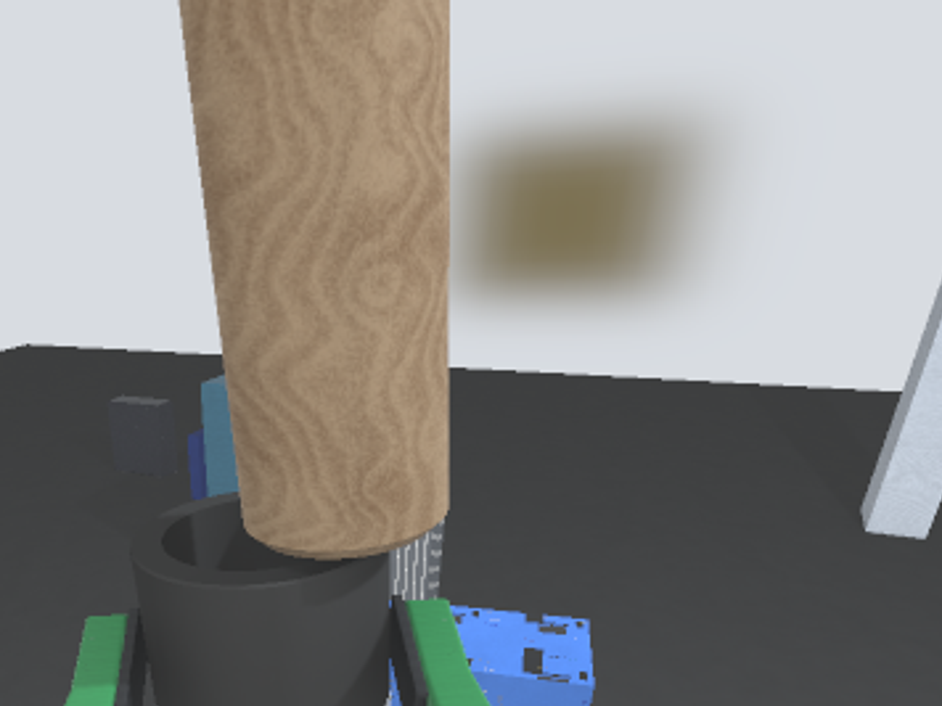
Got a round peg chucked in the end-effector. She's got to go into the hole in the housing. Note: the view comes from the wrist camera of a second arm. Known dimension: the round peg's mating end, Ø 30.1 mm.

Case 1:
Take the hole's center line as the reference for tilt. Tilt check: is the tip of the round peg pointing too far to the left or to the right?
right
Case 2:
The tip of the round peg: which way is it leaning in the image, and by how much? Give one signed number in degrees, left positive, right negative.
-2°
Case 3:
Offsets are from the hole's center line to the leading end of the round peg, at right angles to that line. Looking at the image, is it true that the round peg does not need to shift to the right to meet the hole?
Yes
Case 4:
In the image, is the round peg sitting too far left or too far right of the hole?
Right
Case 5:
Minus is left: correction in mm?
-13.2 mm
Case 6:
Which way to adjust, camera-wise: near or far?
Far.
